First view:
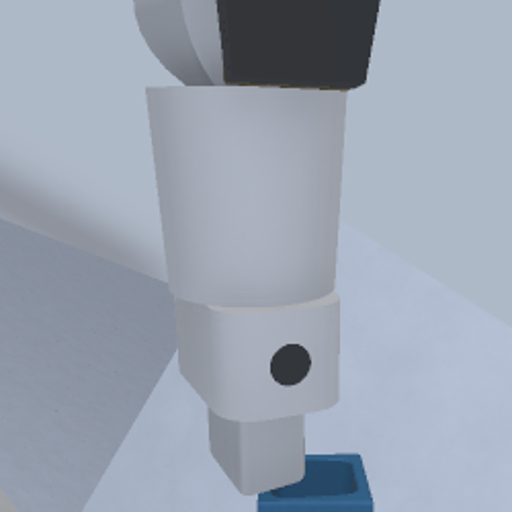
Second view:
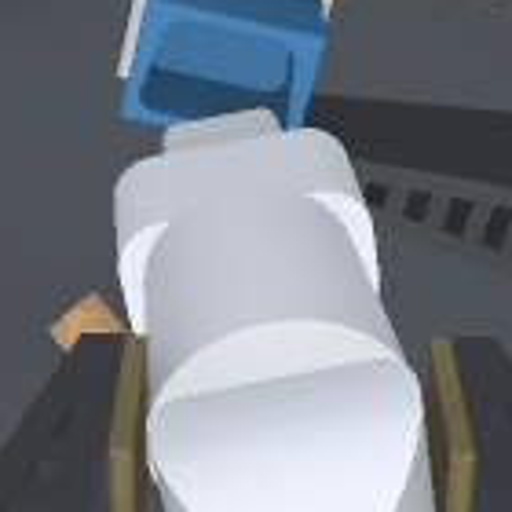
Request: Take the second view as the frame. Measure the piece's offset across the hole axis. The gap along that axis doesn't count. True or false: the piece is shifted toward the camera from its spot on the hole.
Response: False
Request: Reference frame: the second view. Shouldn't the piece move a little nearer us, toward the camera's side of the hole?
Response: Yes
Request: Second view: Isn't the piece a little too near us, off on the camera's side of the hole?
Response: No
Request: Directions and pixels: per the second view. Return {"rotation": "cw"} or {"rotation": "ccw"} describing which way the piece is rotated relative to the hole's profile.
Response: {"rotation": "ccw"}
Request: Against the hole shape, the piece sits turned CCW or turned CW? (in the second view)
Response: CCW
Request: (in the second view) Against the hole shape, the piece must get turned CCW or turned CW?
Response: CW
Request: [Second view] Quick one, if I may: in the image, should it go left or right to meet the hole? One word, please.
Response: left
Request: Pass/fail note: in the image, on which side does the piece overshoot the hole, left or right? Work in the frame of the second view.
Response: Right
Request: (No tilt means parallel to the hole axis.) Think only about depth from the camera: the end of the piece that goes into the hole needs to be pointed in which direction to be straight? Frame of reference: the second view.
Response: Away from the camera
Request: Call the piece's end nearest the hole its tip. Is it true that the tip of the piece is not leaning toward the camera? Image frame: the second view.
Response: No
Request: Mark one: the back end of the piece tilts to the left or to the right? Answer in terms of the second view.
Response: right
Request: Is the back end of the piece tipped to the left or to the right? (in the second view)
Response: right
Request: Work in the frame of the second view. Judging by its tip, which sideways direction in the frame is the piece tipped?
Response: Left
